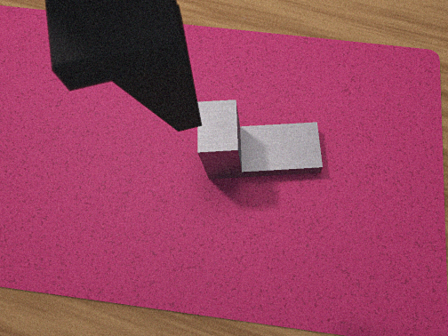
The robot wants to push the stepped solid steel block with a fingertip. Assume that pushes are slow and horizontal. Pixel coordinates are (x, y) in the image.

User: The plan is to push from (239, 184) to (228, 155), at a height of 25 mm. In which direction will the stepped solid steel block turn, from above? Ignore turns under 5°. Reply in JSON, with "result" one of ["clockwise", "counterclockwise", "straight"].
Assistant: {"result": "clockwise"}
